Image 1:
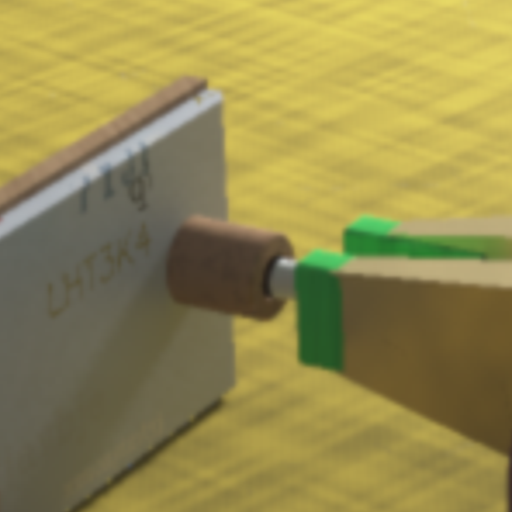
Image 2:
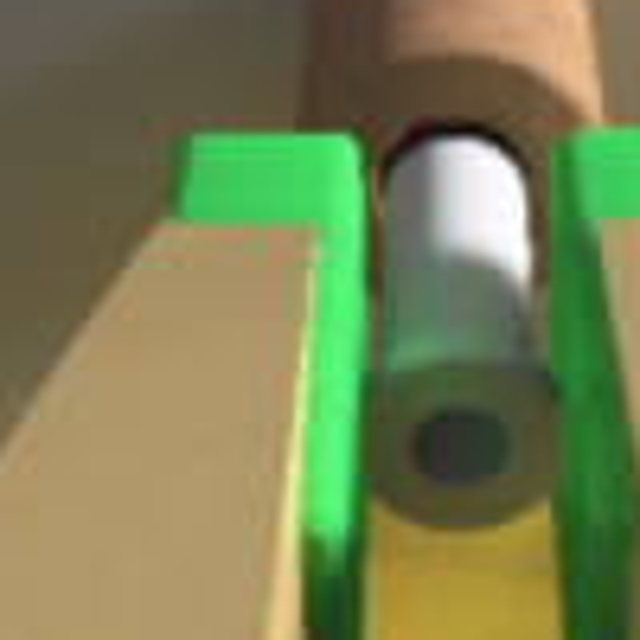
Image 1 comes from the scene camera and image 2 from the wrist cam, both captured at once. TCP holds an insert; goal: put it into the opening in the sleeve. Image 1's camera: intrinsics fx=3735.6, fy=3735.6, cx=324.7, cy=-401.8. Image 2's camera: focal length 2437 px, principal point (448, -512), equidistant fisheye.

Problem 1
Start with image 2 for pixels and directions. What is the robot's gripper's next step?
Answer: It's lined up and straight, so slide it straight in.
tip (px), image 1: (280, 278)
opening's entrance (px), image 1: (273, 277)
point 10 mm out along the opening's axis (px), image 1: (322, 287)
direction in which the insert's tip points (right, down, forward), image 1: [-0.86, -0.08, 0.50]
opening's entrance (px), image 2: (451, 186)
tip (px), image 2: (453, 200)
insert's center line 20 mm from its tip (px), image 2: (459, 433)
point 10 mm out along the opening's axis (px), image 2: (453, 292)
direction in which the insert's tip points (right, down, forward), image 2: [-0.01, -0.23, 0.97]
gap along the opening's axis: 1.2 mm
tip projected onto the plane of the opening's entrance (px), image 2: (453, 187)
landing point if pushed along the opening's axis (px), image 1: (274, 277)
